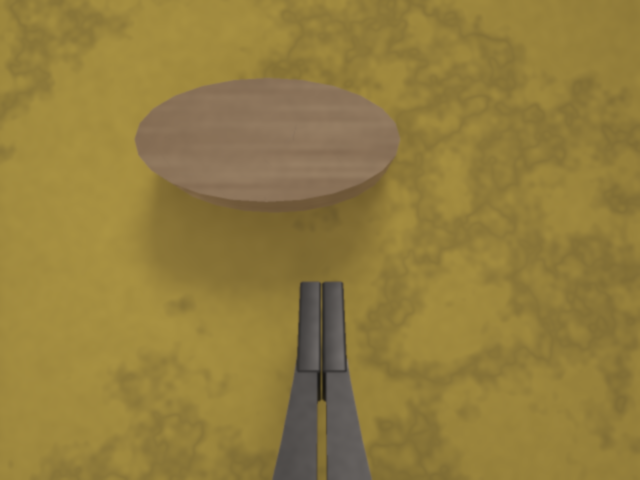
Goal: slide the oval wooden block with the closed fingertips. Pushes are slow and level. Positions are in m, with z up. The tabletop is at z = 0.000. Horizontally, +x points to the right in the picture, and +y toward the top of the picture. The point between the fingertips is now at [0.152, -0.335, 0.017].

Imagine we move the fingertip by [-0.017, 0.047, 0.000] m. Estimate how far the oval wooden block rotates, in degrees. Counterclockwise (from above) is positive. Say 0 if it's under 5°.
0

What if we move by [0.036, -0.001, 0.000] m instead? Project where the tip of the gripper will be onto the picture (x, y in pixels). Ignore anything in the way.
[430, 300]

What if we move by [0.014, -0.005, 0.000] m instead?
[362, 313]

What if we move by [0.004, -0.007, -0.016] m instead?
[331, 315]
